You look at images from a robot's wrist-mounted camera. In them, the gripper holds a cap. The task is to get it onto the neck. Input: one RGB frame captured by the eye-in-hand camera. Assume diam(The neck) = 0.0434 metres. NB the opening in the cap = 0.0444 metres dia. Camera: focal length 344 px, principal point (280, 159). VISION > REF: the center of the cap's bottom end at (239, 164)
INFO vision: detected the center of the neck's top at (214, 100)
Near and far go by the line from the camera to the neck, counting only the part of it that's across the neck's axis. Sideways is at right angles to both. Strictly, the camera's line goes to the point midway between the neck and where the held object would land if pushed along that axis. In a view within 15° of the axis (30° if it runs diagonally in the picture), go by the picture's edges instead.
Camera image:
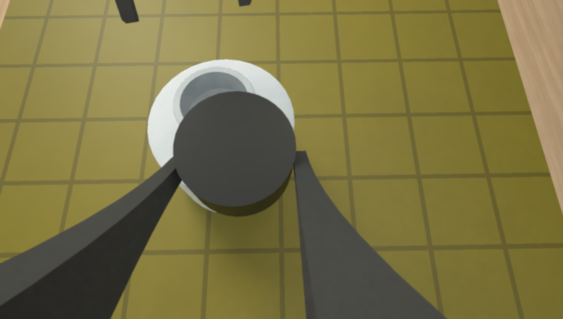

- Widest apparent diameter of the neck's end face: 81 px
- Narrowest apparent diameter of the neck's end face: 70 px
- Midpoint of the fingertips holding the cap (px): (240, 159)
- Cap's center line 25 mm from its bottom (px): (235, 146)
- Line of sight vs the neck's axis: 32°
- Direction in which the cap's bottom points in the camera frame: [-0.04, 0.31, 0.95]
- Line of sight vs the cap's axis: 18°
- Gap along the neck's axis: 2.7 mm
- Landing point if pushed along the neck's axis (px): (240, 166)

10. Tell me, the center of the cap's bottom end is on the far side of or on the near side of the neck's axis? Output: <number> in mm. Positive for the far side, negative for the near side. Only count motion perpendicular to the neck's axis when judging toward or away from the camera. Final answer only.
-38.7

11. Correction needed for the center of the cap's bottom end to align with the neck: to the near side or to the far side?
Far side

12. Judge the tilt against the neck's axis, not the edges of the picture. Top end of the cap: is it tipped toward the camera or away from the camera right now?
toward

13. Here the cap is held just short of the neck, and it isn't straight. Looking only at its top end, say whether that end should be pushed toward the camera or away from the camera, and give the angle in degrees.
Away from the camera, 3°
